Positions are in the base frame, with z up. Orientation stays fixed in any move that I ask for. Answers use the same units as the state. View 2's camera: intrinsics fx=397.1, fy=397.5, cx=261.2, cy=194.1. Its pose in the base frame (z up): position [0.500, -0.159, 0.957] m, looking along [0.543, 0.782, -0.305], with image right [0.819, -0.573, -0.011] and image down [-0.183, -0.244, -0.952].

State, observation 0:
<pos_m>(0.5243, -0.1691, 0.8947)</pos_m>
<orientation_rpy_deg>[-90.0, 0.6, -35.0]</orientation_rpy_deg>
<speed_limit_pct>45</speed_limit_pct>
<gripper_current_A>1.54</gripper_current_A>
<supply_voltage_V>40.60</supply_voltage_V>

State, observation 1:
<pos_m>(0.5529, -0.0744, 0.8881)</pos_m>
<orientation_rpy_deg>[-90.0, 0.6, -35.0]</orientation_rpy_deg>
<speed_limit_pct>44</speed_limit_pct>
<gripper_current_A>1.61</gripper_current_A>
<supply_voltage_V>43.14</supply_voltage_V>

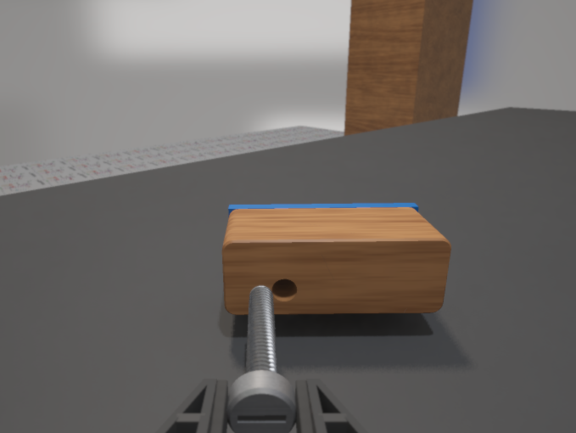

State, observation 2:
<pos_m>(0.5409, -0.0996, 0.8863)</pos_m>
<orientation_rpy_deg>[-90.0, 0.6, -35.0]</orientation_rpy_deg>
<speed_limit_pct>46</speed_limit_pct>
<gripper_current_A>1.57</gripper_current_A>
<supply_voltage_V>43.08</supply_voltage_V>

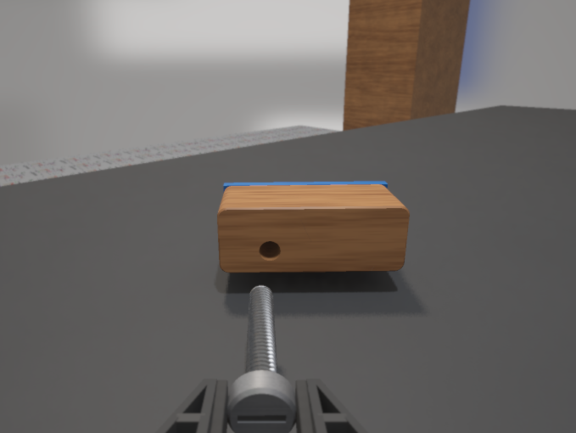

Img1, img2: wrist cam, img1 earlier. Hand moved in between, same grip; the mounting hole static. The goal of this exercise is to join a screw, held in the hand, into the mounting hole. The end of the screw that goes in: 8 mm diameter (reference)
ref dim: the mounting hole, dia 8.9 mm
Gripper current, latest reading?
1.57 A
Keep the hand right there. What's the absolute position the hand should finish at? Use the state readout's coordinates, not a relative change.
(0.5409, -0.0996, 0.8863)
